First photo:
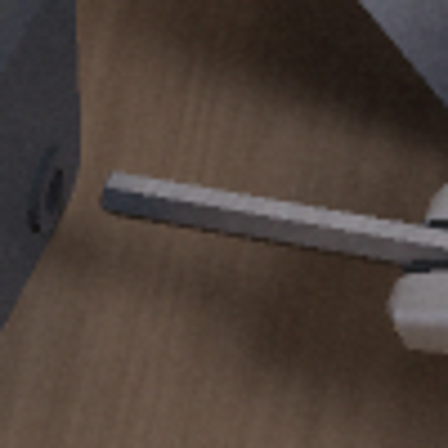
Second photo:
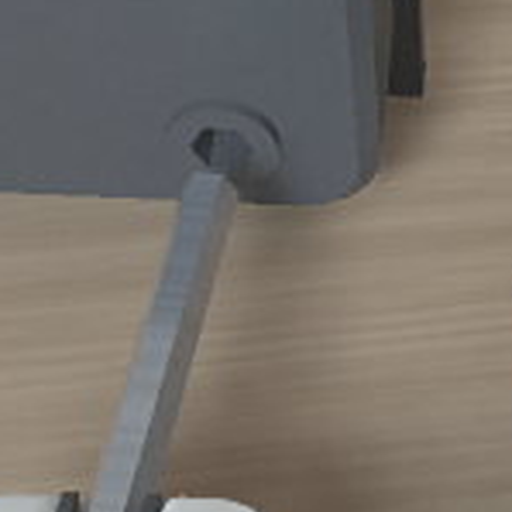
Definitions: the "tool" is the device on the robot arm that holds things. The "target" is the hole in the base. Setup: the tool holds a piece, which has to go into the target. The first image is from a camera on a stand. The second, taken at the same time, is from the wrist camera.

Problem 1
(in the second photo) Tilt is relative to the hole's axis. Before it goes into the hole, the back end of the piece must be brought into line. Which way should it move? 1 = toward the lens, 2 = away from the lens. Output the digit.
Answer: 2
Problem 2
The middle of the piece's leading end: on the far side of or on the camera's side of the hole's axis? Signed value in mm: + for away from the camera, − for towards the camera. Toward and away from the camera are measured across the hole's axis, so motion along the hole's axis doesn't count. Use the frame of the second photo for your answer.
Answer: -1.7
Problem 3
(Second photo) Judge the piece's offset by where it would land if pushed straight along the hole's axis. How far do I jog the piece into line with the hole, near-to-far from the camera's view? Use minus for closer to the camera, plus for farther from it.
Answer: +1.7 mm
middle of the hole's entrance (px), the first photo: (54, 191)
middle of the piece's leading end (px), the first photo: (109, 192)
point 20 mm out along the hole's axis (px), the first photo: (224, 230)
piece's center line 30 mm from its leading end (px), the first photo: (359, 237)
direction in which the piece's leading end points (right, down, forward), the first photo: [-0.90, -0.14, 0.41]
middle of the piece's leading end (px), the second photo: (211, 190)
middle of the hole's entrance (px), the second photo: (222, 148)
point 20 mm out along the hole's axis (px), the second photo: (196, 324)
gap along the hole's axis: 6.5 mm
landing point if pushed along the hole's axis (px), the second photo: (219, 134)
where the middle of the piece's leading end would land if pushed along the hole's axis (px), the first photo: (53, 180)
